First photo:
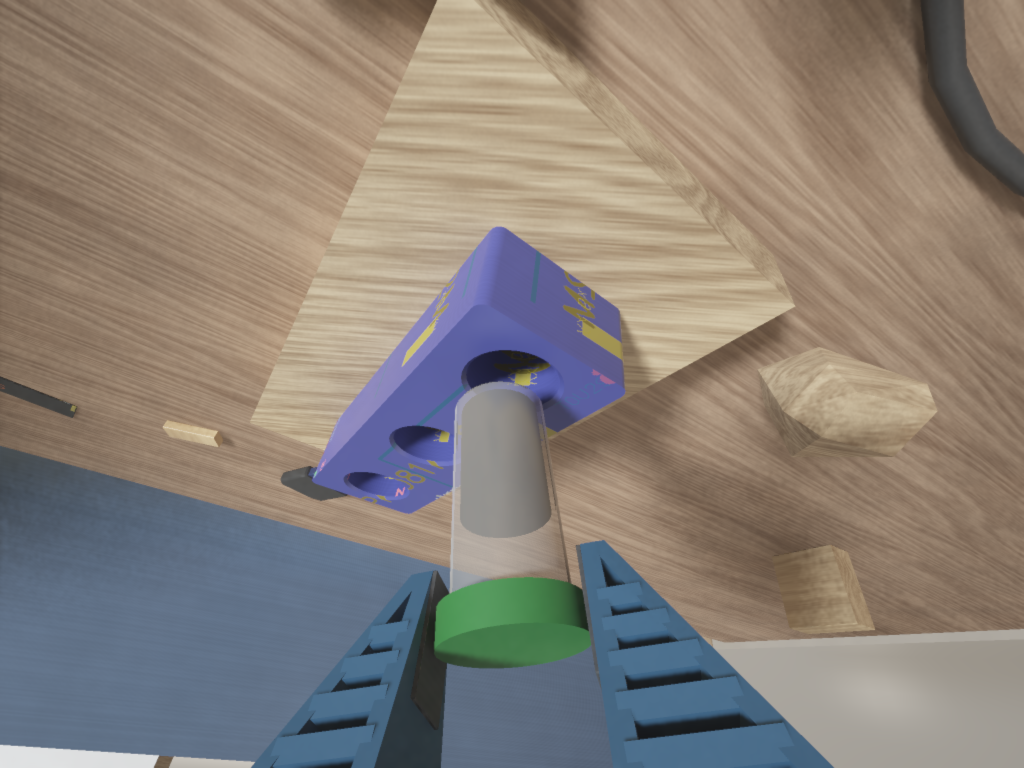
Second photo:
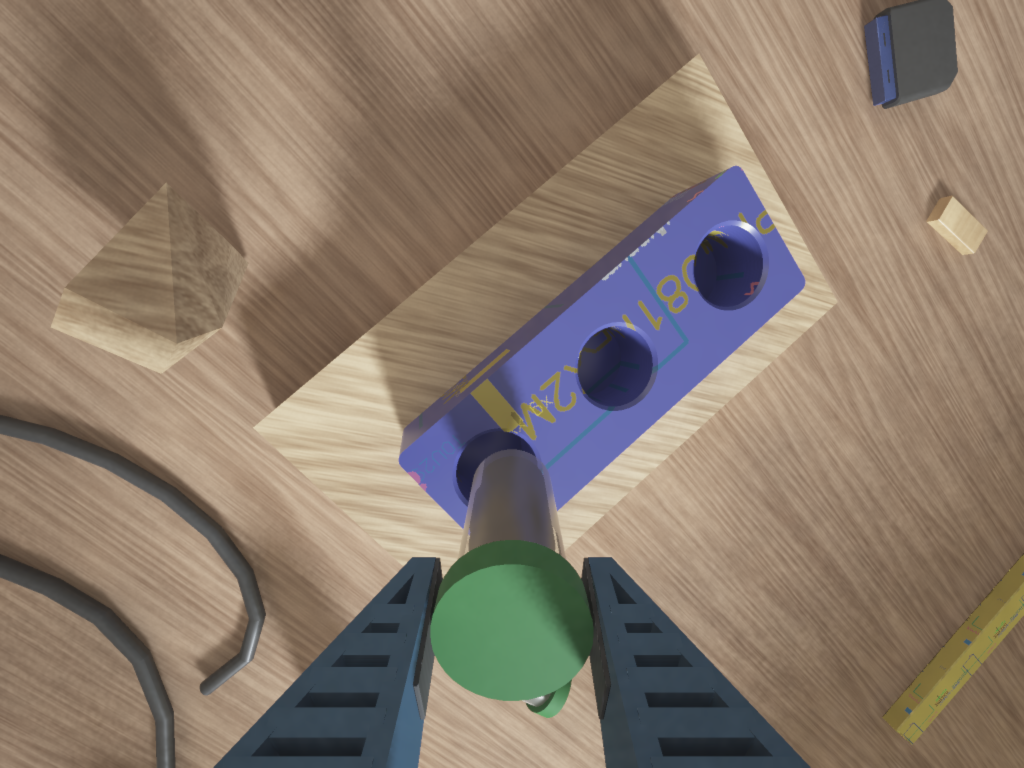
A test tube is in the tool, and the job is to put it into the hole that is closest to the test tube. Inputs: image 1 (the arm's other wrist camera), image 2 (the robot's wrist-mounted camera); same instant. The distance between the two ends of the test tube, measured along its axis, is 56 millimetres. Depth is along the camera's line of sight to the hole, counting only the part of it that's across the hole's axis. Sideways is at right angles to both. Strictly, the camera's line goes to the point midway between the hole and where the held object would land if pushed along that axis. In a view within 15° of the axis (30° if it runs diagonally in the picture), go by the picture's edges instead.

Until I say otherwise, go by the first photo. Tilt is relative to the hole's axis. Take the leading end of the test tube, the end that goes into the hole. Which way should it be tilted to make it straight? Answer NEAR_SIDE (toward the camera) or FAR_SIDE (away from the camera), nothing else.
NEAR_SIDE
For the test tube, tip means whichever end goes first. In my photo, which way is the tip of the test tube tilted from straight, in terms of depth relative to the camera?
Away from the camera
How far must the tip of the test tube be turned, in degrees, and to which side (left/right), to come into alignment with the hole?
9 degrees, right
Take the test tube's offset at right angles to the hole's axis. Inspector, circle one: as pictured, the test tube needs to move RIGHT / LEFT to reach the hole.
Right
